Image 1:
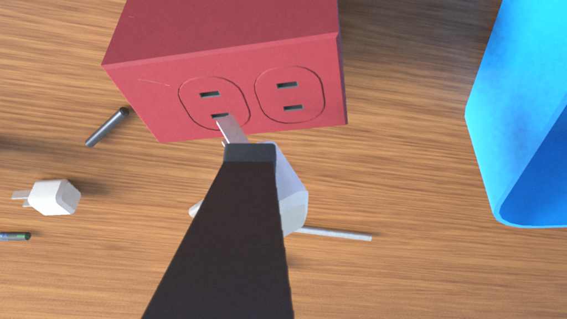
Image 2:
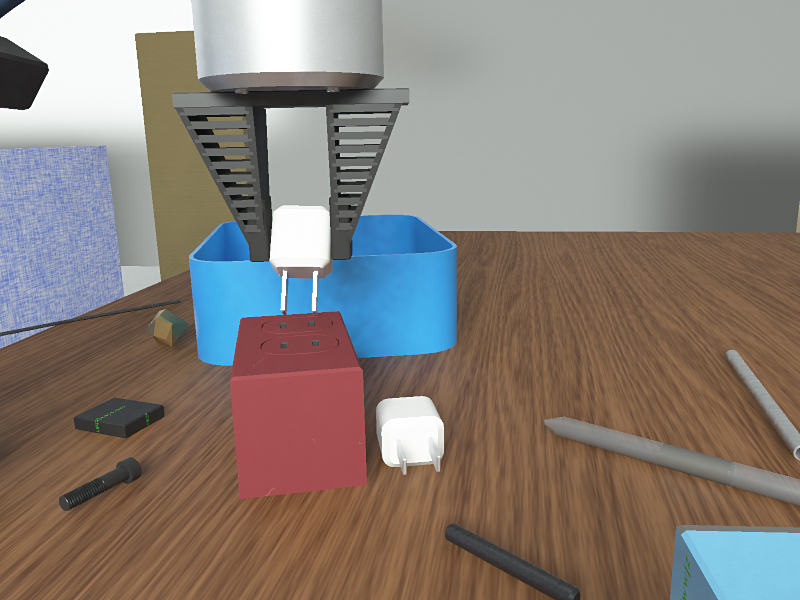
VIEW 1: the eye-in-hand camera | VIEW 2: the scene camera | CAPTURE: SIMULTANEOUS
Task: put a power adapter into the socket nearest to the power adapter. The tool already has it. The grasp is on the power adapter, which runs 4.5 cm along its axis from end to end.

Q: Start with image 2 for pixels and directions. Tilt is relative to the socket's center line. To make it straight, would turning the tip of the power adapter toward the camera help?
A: No
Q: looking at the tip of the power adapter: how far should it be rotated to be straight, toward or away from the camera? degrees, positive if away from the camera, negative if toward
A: +30°
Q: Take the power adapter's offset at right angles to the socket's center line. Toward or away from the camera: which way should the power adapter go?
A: Toward the camera
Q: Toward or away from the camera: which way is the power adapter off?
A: Away from the camera
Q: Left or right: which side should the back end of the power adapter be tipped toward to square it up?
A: Left
